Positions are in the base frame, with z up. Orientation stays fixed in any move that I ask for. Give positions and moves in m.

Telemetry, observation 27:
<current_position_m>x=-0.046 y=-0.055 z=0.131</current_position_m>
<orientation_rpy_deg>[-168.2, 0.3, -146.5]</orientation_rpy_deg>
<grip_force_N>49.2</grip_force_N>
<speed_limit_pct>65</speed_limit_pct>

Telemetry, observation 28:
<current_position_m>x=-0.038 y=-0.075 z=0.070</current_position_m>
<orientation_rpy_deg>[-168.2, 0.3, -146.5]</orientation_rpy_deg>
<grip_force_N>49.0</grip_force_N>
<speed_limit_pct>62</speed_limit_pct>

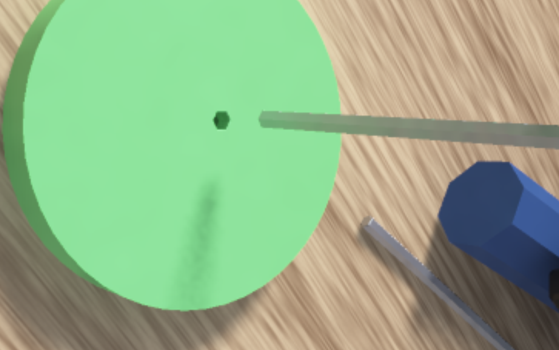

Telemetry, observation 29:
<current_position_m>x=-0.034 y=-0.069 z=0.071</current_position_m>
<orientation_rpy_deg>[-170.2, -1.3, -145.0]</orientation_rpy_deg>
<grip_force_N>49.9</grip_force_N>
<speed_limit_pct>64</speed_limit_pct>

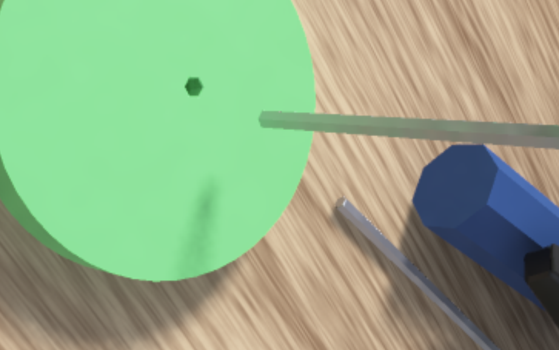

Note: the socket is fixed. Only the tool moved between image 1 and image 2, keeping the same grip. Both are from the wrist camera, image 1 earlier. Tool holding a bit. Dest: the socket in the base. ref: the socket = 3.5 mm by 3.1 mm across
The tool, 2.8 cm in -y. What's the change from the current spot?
x=0.000 y=-0.028 z=0.000
